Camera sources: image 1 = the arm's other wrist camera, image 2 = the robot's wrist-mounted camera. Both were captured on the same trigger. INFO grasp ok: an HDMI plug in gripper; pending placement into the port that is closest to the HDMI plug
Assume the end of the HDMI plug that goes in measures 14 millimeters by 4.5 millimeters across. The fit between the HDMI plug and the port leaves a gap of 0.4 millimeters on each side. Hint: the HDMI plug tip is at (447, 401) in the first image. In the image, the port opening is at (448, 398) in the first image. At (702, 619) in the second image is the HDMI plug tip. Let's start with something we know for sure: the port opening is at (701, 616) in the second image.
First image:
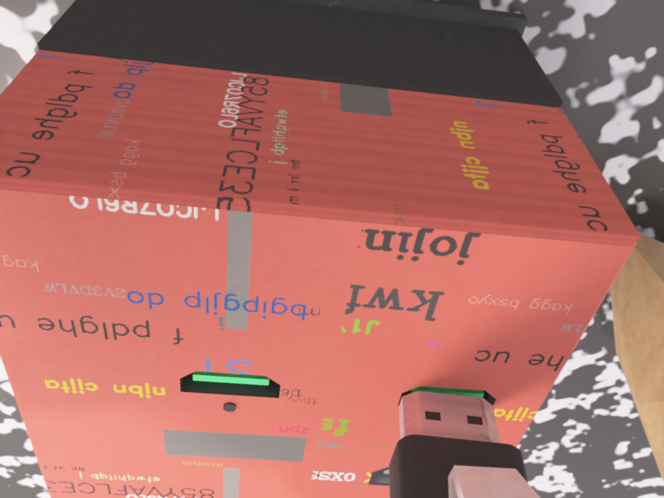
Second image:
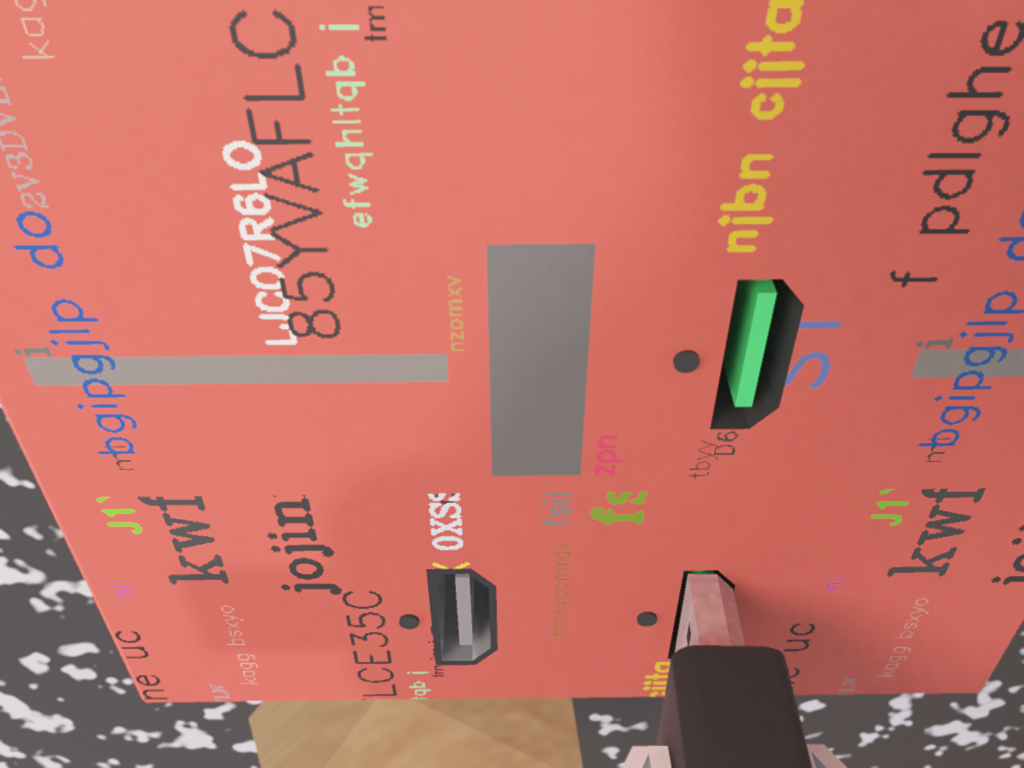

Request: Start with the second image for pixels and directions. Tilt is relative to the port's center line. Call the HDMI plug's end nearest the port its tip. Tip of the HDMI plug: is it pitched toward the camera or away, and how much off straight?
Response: Away, 3°
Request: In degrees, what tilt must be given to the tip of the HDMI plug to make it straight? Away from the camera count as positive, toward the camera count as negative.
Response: -3°
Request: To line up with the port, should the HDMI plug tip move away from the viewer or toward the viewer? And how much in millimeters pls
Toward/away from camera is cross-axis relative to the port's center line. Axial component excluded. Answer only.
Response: Away, 0.3 mm
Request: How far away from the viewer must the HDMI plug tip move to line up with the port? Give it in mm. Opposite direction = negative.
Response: 0.3
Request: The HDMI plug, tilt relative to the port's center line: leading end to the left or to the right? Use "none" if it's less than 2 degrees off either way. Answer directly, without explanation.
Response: none
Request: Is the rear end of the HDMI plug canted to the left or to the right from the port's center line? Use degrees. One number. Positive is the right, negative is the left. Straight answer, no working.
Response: -1
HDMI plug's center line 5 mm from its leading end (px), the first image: (450, 430)
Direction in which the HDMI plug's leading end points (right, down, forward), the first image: [0.04, -0.67, 0.74]
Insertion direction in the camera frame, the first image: [-0.01, -0.65, 0.76]
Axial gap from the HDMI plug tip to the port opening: 0.5 mm
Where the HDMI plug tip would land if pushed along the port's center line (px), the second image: (701, 615)
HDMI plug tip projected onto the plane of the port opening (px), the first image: (446, 398)
